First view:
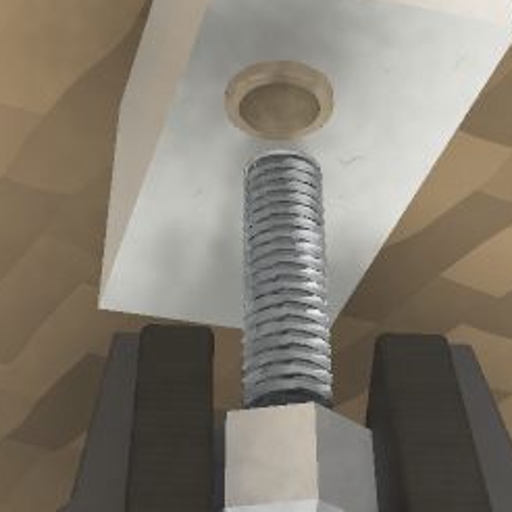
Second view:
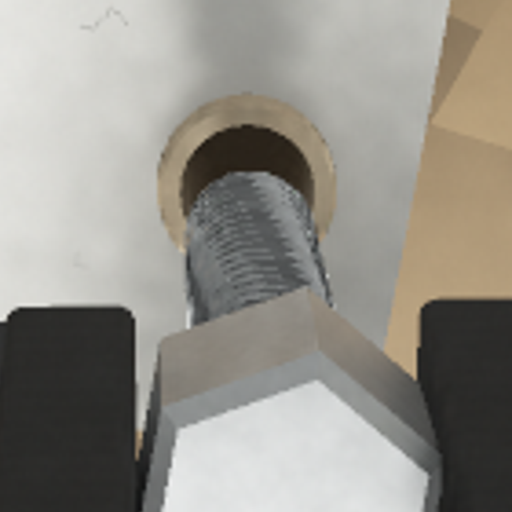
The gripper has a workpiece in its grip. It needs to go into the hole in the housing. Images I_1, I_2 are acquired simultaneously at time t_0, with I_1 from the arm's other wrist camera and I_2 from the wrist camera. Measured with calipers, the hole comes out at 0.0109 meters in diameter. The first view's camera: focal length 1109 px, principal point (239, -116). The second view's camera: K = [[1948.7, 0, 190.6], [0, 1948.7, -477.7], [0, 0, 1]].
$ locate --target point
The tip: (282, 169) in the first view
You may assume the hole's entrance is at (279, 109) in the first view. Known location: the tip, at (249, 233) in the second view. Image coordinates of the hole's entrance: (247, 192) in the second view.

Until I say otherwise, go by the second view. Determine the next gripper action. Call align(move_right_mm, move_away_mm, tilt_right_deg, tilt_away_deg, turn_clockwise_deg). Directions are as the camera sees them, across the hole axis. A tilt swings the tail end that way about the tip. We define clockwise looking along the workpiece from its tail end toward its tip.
align(0.2, 0.2, 0, 0, 0)
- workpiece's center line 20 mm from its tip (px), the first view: (285, 319)
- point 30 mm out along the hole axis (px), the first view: (285, 323)
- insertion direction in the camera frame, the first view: [0.01, -0.65, 0.76]
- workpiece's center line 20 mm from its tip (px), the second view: (264, 344)
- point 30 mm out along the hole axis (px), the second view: (266, 349)
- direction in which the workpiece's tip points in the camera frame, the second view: [-0.02, 0.01, 1.00]
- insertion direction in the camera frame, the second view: [-0.01, 0.00, 1.00]
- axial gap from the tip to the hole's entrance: 9.5 mm
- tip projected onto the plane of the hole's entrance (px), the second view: (244, 191)
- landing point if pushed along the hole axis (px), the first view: (281, 109)
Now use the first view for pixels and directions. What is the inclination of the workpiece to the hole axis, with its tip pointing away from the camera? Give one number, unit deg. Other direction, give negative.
0
